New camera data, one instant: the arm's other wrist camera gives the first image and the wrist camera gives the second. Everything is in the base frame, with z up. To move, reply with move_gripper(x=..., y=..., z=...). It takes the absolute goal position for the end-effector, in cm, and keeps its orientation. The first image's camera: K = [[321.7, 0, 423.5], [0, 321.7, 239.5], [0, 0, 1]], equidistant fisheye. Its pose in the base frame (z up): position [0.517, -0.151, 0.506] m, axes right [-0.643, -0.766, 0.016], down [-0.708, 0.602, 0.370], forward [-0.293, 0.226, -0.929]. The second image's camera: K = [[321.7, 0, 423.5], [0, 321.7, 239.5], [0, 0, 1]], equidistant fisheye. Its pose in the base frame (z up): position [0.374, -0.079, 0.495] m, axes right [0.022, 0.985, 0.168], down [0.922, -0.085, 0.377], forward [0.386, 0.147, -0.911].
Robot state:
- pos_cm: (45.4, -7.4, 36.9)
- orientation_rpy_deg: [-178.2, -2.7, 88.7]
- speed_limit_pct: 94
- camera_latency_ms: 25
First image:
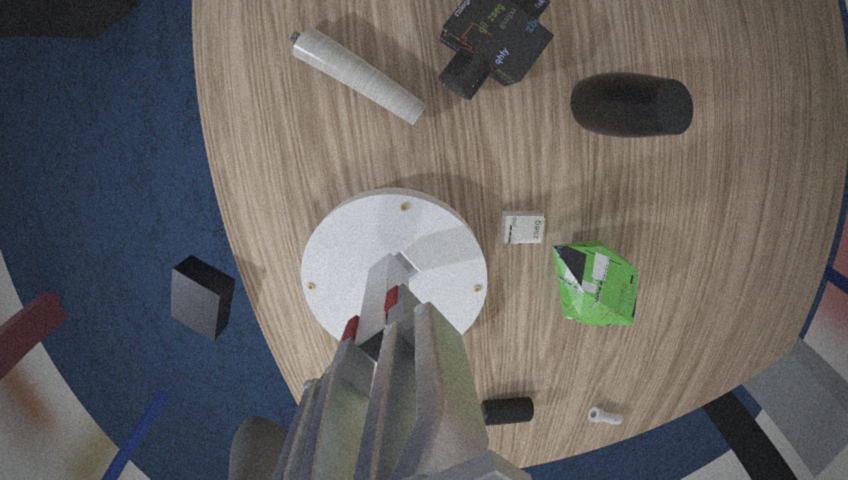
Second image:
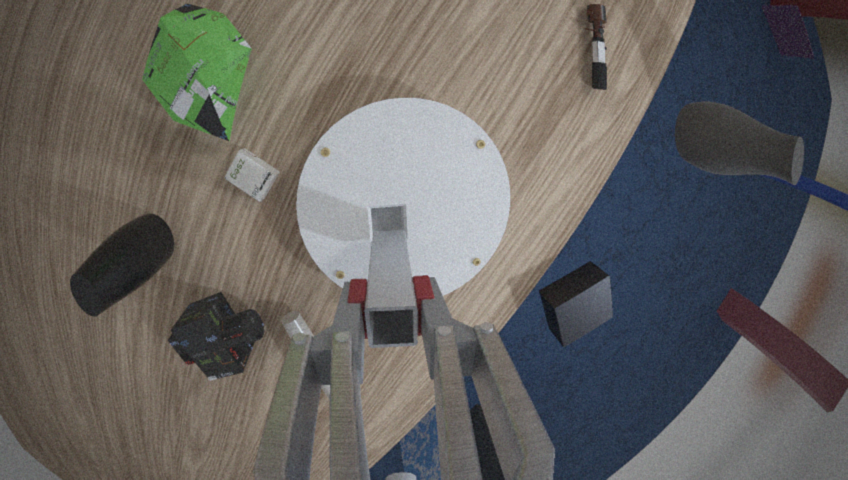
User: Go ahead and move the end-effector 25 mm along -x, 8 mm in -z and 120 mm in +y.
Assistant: move_gripper(x=42.9, y=4.6, z=36.1)
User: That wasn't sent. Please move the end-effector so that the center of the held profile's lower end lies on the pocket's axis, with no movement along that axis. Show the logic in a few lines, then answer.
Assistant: Now at (45.4, -7.4, 36.9)
Move by (-1.0, 0.1, 0.0)
x: 45.4 - 1.0 = 44.4
y: -7.4 + 0.1 = -7.3
z: 36.9 + 0.0 = 36.9
Answer: move_gripper(x=44.4, y=-7.3, z=36.9)
